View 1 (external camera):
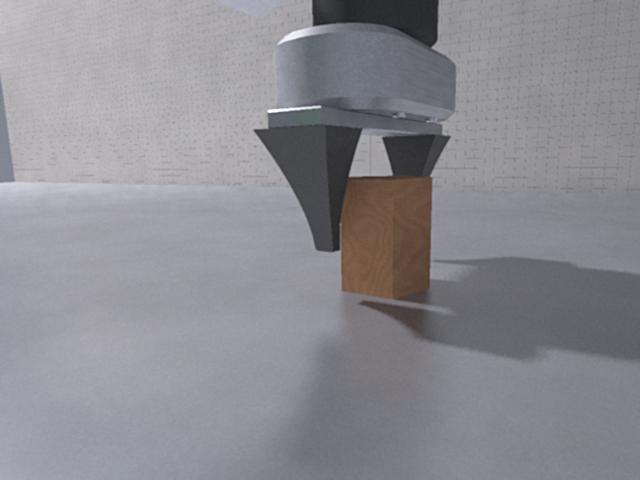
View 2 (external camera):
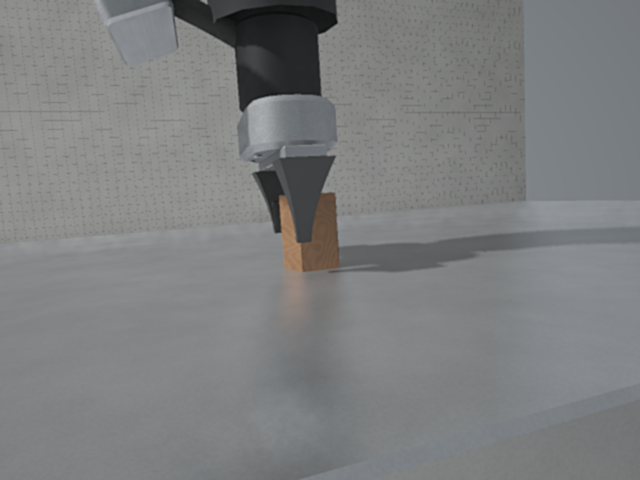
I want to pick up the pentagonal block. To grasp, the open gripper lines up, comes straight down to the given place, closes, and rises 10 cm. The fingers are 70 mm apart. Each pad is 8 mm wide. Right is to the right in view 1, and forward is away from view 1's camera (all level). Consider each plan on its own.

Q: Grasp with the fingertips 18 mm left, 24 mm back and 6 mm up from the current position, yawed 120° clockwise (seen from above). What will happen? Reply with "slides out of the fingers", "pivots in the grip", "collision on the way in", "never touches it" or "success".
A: slides out of the fingers

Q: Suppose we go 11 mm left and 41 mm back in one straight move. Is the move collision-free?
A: No

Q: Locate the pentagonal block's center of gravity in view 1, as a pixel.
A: [383, 232]

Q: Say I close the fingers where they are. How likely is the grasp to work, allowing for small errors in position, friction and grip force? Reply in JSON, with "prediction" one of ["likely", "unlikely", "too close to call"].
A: {"prediction": "likely"}

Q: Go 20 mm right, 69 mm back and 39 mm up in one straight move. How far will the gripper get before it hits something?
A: All the way

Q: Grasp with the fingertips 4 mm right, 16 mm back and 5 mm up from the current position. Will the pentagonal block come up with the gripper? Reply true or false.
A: true

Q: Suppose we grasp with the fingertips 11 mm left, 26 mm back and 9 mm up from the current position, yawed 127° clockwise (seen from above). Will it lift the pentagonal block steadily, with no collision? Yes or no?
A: No

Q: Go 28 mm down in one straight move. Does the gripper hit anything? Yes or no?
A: Yes

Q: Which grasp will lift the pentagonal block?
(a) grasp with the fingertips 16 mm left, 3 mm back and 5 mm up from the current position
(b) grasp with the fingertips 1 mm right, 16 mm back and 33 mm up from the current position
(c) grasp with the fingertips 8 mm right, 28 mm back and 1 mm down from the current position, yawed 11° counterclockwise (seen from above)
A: (c)

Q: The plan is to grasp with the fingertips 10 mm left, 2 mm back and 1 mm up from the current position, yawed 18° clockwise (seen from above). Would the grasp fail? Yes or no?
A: Yes

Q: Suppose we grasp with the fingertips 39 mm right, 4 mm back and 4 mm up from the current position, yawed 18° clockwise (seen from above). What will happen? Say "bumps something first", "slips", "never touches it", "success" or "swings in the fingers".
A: bumps something first

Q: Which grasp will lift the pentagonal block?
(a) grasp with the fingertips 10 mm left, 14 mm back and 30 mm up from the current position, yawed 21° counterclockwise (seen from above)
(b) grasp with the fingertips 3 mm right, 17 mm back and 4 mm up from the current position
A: (b)

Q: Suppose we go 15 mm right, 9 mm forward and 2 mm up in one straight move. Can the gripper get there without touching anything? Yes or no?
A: No
